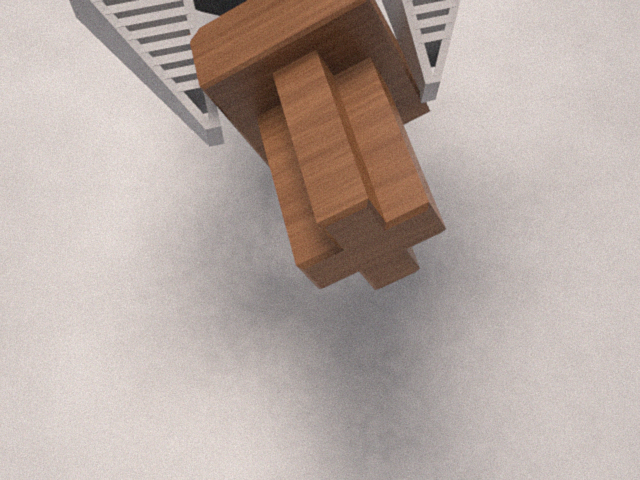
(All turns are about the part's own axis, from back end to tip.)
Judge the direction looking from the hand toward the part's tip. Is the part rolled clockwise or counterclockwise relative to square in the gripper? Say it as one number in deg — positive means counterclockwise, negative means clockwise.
-23

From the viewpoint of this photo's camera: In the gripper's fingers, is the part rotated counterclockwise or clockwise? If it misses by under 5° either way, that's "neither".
counterclockwise

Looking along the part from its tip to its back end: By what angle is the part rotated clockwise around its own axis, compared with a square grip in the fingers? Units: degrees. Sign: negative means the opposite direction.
-23

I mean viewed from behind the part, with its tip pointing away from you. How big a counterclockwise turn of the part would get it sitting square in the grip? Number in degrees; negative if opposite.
+23
